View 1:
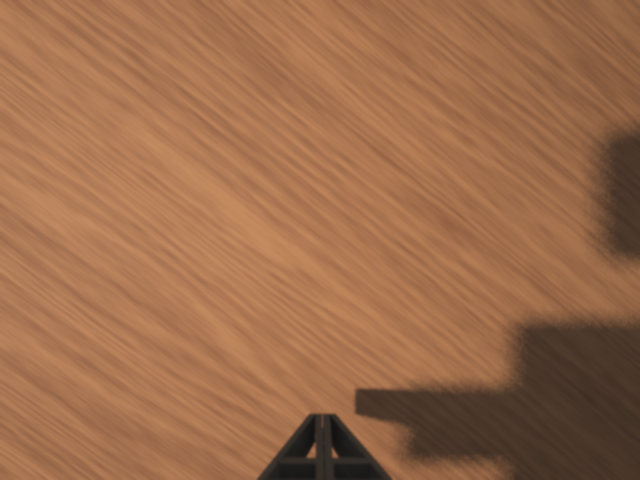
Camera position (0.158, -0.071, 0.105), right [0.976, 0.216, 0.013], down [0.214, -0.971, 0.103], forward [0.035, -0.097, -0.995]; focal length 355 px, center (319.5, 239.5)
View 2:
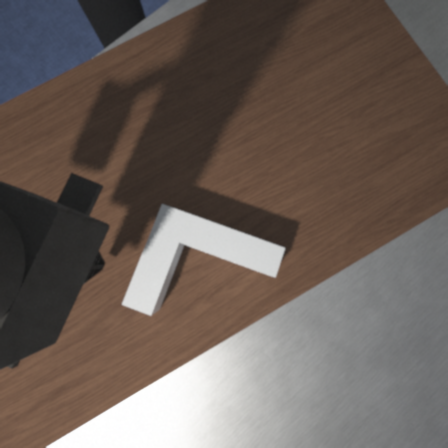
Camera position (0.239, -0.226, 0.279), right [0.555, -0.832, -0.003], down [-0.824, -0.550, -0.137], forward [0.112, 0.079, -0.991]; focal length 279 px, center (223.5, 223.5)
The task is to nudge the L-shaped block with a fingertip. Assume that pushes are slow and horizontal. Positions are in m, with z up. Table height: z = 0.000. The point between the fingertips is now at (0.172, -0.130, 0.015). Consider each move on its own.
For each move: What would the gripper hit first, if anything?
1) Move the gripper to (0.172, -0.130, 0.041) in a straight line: Nothing
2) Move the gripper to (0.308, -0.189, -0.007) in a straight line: The L-shaped block
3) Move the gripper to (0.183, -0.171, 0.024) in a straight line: The L-shaped block
